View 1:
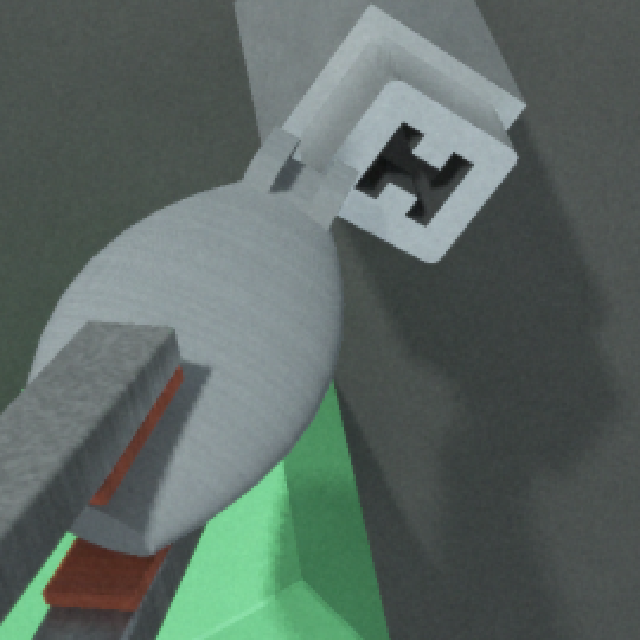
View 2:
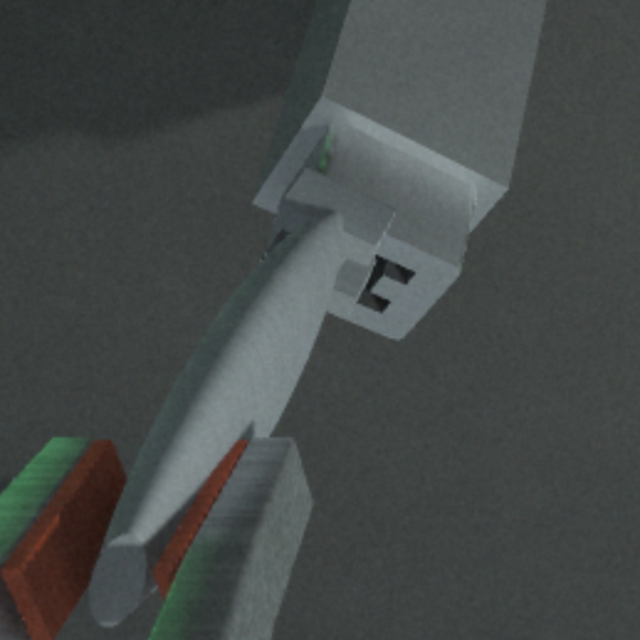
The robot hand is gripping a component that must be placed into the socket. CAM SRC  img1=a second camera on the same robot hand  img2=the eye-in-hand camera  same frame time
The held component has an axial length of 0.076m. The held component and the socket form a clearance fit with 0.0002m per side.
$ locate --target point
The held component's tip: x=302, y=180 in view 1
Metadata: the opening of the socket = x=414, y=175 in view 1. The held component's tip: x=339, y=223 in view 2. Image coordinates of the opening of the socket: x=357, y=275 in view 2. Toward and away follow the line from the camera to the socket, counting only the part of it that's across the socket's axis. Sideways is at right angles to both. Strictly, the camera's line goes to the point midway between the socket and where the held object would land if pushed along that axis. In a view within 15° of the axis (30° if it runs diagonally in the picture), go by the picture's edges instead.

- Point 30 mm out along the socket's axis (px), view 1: x=451, y=281
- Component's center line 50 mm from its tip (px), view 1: x=179, y=379
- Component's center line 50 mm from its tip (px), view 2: x=211, y=430
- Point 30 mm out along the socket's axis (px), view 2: x=313, y=444
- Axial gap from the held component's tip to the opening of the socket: 4.0 mm
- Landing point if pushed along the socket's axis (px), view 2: x=345, y=200
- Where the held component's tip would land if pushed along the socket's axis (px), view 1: x=299, y=167

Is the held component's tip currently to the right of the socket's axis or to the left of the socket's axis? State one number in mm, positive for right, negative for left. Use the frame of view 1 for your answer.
-15.6

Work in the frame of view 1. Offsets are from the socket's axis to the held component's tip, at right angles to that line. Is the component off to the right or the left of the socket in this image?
The left

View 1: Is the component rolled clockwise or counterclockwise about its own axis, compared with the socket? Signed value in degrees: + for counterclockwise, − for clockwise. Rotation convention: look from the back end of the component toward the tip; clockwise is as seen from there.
9.7

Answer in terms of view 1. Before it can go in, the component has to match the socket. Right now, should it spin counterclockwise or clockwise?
clockwise

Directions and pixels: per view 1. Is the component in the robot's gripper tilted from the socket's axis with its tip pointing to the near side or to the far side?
Far side

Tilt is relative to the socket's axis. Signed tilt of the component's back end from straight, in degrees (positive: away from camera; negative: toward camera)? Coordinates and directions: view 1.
-4.9°

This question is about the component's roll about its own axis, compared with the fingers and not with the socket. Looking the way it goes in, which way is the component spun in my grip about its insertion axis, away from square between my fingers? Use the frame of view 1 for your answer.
Clockwise

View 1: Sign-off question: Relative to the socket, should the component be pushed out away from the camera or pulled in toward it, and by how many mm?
Out away from the camera, 5.5 mm

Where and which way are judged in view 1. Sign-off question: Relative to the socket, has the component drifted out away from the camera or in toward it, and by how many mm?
In toward the camera, 5.5 mm

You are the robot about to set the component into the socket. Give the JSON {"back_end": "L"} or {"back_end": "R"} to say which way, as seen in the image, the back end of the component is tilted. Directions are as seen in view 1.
{"back_end": "L"}

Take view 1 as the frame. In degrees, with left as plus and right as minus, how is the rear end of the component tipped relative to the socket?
+21.1°
